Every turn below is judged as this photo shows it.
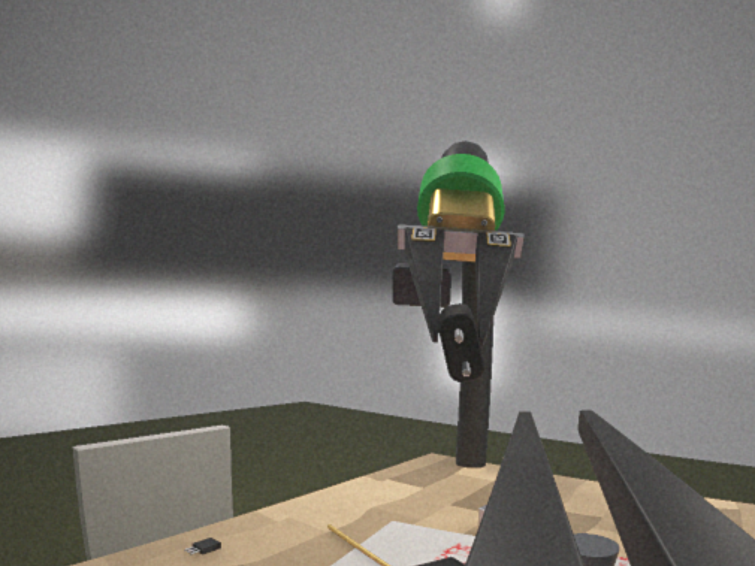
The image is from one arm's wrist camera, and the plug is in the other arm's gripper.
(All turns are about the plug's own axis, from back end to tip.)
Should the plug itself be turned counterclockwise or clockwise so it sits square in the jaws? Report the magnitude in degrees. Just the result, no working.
16.0 degrees clockwise

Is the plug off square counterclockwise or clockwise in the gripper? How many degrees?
16.0 degrees counterclockwise
